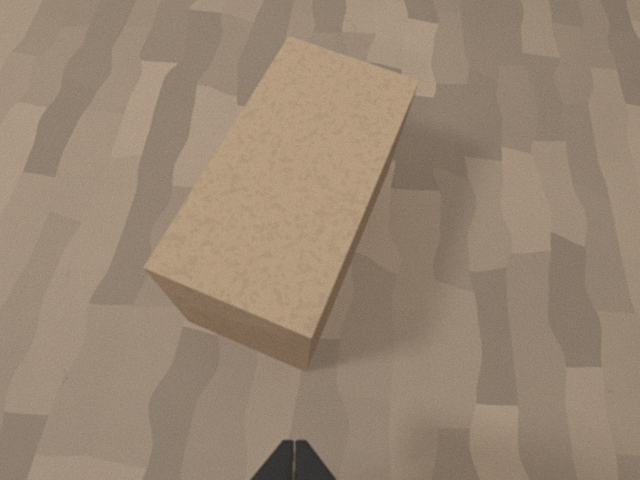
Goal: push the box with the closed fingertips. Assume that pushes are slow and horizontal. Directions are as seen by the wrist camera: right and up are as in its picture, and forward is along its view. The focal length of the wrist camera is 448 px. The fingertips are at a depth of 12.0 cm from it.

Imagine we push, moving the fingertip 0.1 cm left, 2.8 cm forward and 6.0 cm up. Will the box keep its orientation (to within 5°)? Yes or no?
Yes

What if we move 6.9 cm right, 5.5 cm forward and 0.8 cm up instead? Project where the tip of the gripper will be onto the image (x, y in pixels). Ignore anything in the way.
(478, 371)

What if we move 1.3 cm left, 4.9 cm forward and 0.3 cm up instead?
(268, 388)

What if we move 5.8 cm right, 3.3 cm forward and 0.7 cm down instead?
(470, 433)

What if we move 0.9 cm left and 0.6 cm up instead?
(262, 440)

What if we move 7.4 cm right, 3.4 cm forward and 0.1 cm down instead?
(516, 414)

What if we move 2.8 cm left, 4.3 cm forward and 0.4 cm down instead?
(223, 413)
